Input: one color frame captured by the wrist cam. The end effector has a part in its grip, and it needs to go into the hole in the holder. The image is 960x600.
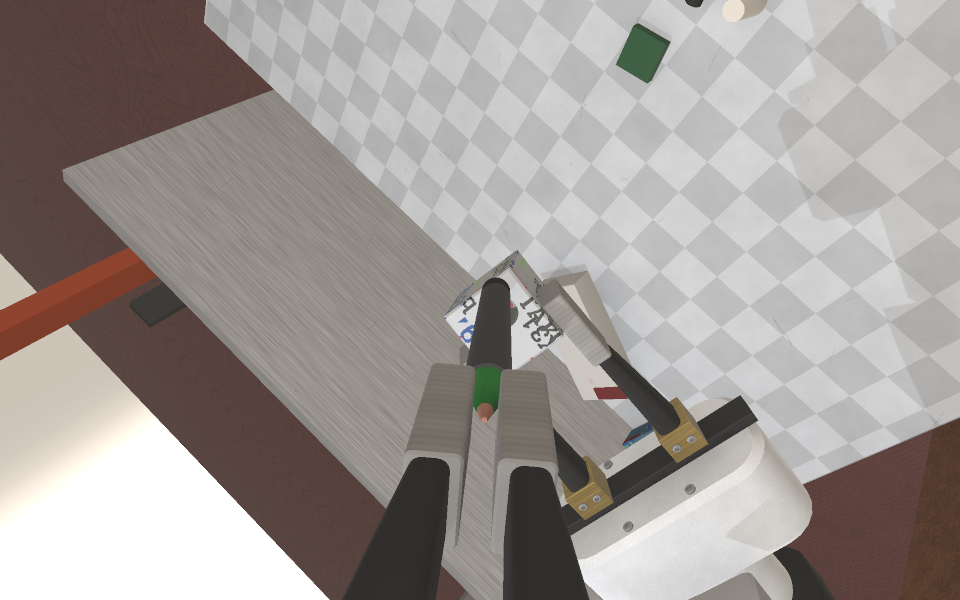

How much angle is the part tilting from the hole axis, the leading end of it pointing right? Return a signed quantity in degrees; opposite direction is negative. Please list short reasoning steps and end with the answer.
Leading end at [495, 291]
50 mm back along its center line: [493, 318]
If it were straight, that would be at [480, 324]
The difference has a component of 13.1 px right
At about 2.97 px/mm, that's 13.1 / 2.97 = 4.4 mm
Its back end leans asin(4.4 / 50) = 5° that way, so its leading end points left
Answer: -5
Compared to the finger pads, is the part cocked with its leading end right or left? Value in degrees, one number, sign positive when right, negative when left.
0
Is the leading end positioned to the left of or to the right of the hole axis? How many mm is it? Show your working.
Leading end at [495, 291], hole at [502, 312]
Gap along the axis ≈ 1.7 mm
Pushed straight in, it lands at [496, 290]
Its miss has a component of 6.2 px left
Scale that way ≈ 2.42 px/mm
Offset = 6.2 / 2.42 = 2.6 mm
Answer: Left, 2.6 mm
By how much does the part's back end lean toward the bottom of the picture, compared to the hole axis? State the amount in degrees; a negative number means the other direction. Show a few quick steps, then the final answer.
Leading end at [495, 291]
50 mm back along its center line: [493, 318]
If it were straight, that would be at [480, 324]
The difference has a component of 6.0 px toward the top of the picture
At about 2.89 px/mm, that's 6.0 / 2.89 = 2.1 mm
Its back end leans asin(2.1 / 50) = 2° that way, so its leading end points toward the bottom of the picture
Answer: -2
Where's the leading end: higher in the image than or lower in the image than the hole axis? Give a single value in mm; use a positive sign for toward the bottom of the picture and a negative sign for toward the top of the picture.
-9.6
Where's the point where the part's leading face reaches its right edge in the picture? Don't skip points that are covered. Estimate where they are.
[507, 291]
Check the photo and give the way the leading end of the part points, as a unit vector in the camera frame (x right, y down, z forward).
[0.03, -0.19, 0.98]
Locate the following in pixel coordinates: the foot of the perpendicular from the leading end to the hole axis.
[502, 314]
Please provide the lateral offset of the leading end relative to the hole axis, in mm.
9.9 mm
